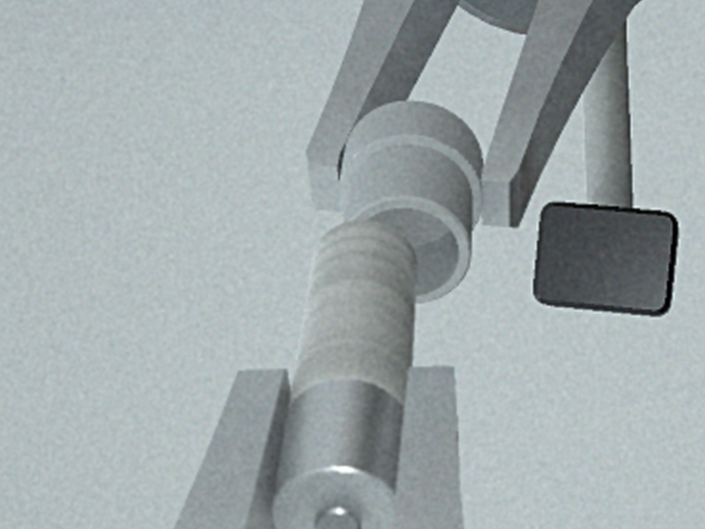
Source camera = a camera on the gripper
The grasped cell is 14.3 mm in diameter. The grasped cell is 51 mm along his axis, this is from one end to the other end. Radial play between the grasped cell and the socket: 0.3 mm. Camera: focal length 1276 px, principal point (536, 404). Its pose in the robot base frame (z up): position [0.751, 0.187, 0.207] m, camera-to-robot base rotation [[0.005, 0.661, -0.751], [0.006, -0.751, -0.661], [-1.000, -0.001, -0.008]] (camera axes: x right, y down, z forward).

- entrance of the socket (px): (405, 253)
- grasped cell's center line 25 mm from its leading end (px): (353, 375)
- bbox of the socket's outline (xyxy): [352, 208, 459, 296]
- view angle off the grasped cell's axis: 33°
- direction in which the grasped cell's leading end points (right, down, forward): [-0.05, -0.63, 0.77]
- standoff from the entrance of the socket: 3.7 mm
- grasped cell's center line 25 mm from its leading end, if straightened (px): (350, 381)
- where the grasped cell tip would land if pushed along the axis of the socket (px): (367, 248)

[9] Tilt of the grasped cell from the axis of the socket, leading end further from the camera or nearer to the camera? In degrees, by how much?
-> 2° further

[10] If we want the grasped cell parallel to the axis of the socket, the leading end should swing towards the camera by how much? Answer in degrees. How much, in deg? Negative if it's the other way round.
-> 2

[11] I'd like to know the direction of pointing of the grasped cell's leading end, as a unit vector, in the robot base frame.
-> [-1.00, -0.04, 0.04]

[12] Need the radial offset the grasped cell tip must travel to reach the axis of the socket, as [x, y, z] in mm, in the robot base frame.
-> [-0.1, -0.9, -5.3]

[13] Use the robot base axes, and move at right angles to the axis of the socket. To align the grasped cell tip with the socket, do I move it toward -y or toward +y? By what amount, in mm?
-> 0.9 mm -y

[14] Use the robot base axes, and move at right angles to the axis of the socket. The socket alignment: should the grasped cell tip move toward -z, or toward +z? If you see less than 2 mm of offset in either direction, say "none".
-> -z
